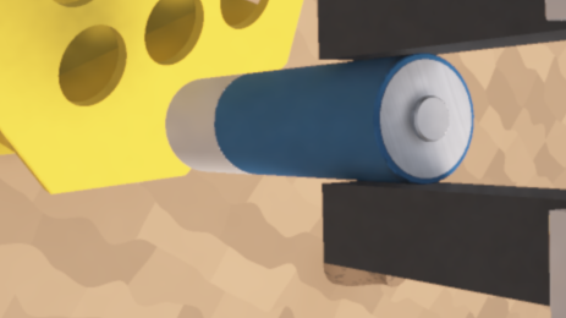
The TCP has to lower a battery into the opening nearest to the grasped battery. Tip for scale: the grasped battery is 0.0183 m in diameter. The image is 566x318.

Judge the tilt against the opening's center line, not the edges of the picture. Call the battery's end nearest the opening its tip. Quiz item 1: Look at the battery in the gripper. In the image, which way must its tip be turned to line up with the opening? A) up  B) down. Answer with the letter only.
A
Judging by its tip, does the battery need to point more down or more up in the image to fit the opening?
up
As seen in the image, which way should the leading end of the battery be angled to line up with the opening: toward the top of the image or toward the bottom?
top
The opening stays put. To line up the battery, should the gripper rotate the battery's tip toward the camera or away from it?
Rotate the tip 27° toward the camera.
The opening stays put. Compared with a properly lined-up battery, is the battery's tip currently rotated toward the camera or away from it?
The tip is rotated 27° away from the camera.
